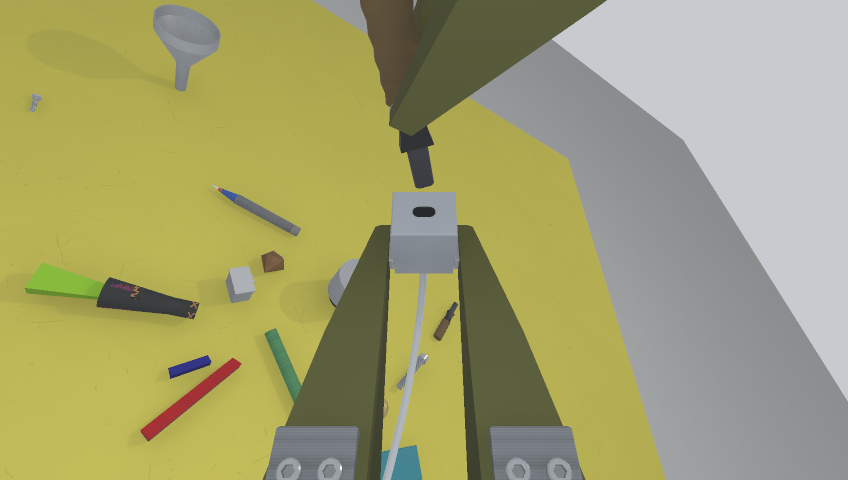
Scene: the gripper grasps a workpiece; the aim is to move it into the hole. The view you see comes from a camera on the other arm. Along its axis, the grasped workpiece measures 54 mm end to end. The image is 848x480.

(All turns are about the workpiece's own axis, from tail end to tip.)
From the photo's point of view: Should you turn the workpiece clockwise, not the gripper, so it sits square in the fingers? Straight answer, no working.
Yes
